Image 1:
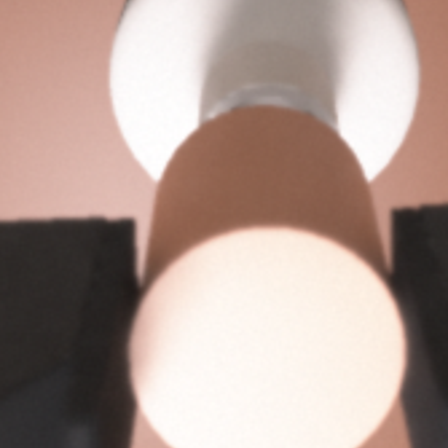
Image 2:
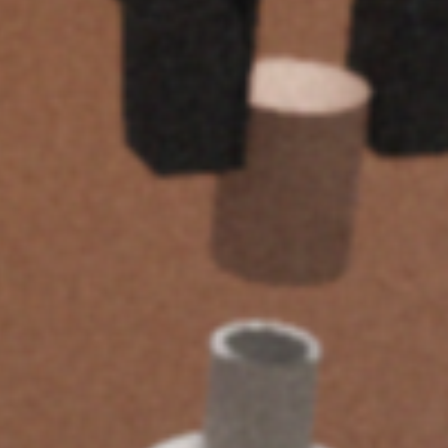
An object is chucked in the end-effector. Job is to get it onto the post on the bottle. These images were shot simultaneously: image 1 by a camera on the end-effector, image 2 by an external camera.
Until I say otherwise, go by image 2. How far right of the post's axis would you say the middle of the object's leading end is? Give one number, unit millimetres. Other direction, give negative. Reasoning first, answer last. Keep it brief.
Leading end at x=279, y=260, post at x=266, y=344
Gap along the axis ≈ 11.9 mm
Pushed straight on, it lands at x=271, y=344
Its miss has a component of 5.1 px right
Scale that way ≈ 7.73 px/mm
Offset = 5.1 / 7.73 = 0.7 mm
=> +0.7

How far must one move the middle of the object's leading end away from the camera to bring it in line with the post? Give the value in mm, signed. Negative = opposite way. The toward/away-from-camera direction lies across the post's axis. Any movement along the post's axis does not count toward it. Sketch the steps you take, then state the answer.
Image 2: leading end at x=279, y=260, post at x=266, y=344
Image 1: leading end at x=263, y=206, post at x=269, y=154
Let g be the gap along the axis, d the offset away from image 2's camera, and s the offset to the right in image 2
s ≈ 0.7 mm
In image 2 it looks 11.0 mm out along the axis: 0.92 g + 0.4 d = 11.0
In image 1 it looks 4.4 mm out along the axis: 0.38 g + 0.82 d - 0.43 s = 4.4
Solving: g = 11.9 mm, d = 0.2 mm
=> -0.2
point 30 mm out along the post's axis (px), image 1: x=275, y=313
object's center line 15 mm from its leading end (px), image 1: x=265, y=291
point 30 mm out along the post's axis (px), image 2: x=286, y=129
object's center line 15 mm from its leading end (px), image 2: x=289, y=152
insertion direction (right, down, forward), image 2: [-0.05, 0.93, 0.36]
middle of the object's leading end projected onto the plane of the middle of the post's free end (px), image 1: x=261, y=153
